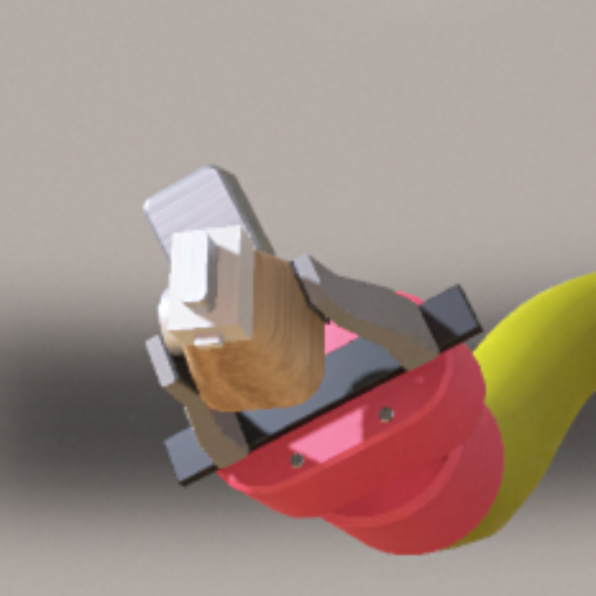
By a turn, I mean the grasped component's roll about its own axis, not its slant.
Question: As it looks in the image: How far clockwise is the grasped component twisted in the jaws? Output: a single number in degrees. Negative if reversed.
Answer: 23
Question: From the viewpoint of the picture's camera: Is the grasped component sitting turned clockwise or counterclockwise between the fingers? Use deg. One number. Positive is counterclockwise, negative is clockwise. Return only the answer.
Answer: -23
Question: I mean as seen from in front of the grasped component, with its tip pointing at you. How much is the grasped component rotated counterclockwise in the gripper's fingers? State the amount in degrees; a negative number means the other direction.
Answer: -23
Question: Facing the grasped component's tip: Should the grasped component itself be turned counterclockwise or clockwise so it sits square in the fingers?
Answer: counterclockwise
